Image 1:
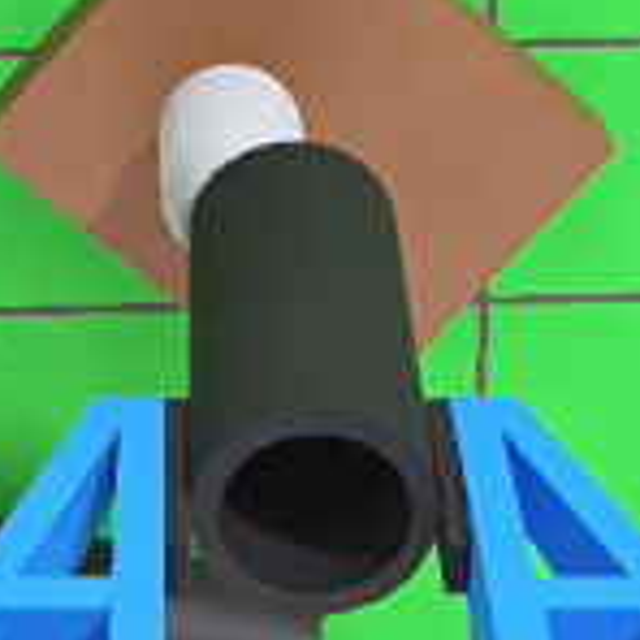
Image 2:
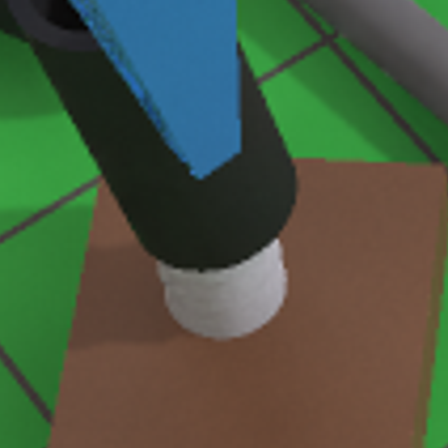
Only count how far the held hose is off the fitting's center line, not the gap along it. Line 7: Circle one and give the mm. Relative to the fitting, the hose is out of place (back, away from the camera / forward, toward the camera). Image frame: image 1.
Back, away from the camera, 1.4 mm
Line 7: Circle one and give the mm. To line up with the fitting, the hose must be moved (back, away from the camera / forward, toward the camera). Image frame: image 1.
Forward, toward the camera, 1.4 mm
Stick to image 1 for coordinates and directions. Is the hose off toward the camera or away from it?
away
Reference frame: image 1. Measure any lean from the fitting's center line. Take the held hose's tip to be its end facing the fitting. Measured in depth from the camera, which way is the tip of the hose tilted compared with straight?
Toward the camera
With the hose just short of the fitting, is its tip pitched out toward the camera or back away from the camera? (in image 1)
Out toward the camera
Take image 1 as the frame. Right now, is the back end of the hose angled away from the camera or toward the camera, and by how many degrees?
Away from the camera, 7.7 degrees
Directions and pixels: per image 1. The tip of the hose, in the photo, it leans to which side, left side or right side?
right
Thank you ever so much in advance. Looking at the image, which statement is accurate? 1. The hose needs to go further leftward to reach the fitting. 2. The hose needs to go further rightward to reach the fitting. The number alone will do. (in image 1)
1
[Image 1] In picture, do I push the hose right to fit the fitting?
No
